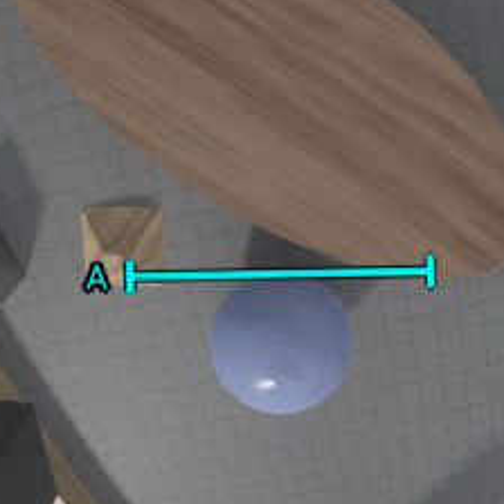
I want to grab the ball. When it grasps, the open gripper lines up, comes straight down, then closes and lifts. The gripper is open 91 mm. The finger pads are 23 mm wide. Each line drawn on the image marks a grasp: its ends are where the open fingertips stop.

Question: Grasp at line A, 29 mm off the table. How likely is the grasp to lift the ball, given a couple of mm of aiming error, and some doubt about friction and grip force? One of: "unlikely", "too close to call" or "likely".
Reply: unlikely
